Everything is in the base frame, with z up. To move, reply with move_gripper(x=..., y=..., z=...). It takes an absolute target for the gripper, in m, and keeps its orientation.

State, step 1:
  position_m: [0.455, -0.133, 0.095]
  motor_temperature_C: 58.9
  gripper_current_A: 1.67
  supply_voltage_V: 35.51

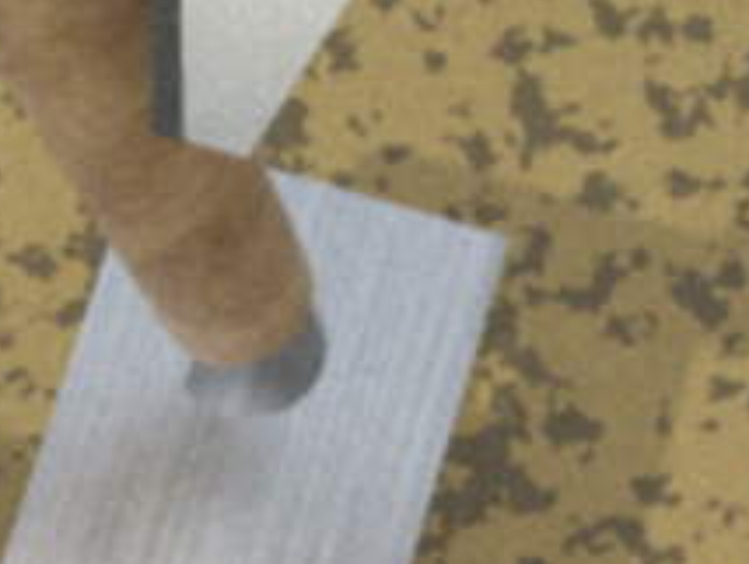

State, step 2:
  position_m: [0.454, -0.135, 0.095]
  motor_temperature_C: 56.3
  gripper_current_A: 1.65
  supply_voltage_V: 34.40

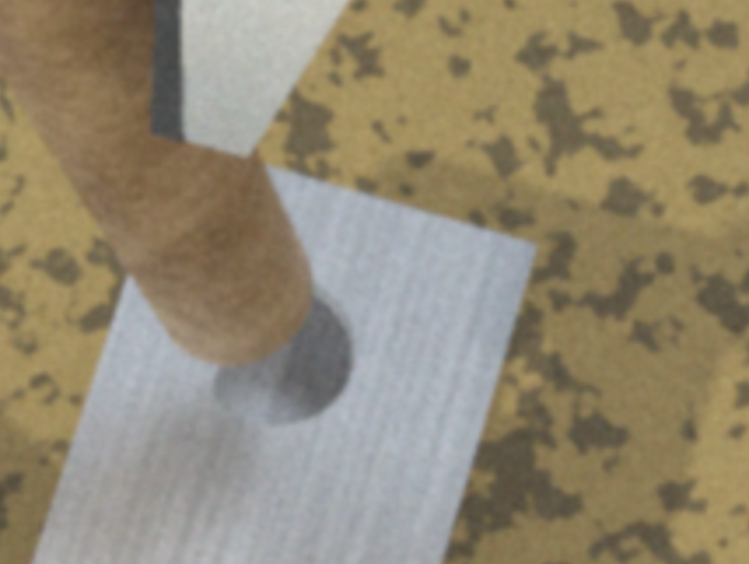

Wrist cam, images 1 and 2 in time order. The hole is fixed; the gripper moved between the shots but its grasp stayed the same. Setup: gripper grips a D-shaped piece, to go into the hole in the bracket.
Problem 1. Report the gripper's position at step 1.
[0.455, -0.133, 0.095]

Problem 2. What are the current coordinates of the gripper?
[0.454, -0.135, 0.095]

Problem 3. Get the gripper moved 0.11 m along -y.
move_gripper(x=0.454, y=-0.245, z=0.095)
